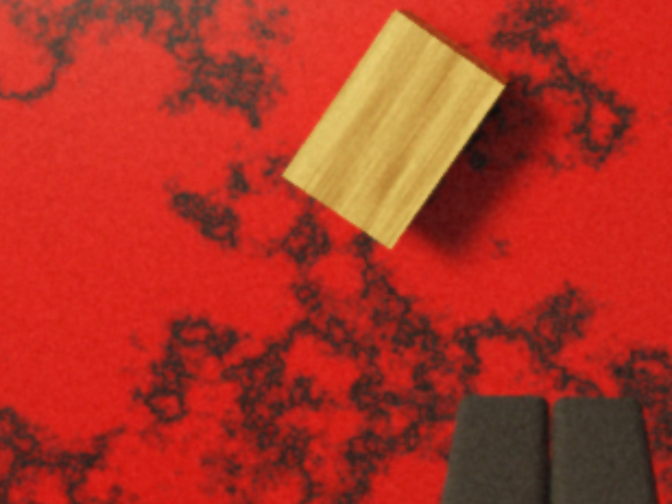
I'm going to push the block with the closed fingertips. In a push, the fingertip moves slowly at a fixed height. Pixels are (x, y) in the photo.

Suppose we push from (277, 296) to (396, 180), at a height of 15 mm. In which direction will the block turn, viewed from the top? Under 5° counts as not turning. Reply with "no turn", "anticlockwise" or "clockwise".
anticlockwise
